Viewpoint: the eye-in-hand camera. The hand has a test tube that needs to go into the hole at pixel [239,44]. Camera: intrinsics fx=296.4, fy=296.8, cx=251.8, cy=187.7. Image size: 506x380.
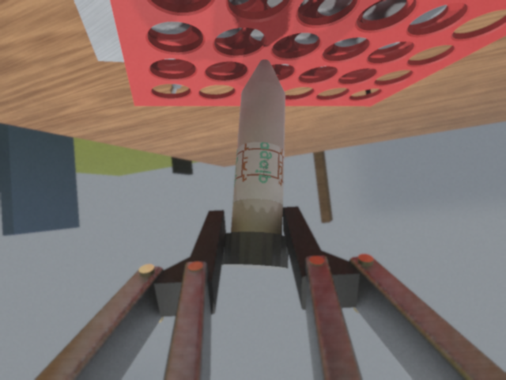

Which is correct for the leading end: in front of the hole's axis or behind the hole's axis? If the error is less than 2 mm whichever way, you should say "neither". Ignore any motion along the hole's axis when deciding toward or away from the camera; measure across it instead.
behind

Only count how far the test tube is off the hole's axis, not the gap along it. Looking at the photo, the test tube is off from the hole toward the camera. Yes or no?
No

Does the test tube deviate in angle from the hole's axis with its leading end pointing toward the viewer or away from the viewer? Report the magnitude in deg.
away, 15 deg

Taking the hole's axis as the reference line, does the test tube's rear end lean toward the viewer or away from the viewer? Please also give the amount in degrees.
toward, 15 deg

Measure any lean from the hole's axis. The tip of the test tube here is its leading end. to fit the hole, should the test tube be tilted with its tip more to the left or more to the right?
left

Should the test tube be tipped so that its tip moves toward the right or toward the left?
Its tip should move toward the left.

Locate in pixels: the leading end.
[264, 63]

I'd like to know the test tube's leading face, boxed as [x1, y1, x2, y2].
[259, 59, 270, 66]

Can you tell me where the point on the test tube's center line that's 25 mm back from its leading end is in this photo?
[262, 102]

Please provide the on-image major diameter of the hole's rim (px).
51 px

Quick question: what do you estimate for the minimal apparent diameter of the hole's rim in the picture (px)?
28 px

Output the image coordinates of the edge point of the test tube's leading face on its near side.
[264, 59]

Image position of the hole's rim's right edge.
[265, 40]

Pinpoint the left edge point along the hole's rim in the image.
[214, 47]

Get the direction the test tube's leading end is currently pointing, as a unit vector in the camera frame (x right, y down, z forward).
[0.05, -0.95, 0.30]

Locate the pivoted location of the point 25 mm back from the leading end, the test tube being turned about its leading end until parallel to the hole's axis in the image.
[269, 107]

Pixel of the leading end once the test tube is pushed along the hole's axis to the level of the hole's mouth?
[263, 47]

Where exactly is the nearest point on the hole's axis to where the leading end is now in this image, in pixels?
[241, 60]

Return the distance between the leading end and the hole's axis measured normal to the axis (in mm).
14.0 mm
